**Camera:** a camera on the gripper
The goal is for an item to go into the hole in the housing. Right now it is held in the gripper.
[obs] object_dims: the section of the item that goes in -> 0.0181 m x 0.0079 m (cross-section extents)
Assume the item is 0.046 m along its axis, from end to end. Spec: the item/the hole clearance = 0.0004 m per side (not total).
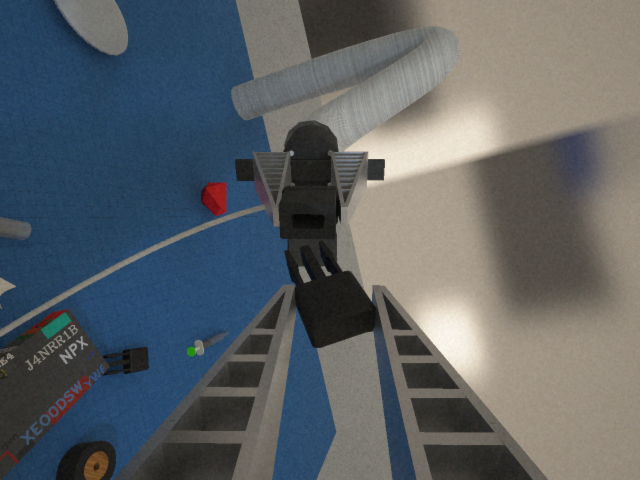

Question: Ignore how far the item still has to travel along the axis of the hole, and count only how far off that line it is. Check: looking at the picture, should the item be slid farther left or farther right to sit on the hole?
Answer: Farther left

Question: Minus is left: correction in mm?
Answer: -1.6 mm

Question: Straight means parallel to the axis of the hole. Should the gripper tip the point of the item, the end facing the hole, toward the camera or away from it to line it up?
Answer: Away from it

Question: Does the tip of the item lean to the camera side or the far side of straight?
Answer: It leans to the camera side, by 2.9°.

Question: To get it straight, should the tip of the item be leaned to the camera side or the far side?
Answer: Lean it 2.9° to the far side.

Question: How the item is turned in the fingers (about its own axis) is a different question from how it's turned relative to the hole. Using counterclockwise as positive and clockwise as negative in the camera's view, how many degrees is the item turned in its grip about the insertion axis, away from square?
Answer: +6.1°

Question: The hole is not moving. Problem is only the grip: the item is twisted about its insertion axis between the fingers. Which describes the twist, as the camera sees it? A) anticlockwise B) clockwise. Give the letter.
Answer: A

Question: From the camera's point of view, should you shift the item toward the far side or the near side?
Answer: The far side

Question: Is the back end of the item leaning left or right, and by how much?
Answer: Right, 20.7°

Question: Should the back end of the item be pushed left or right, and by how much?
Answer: Left, 20.7°

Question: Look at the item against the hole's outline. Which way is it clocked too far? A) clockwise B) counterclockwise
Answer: B
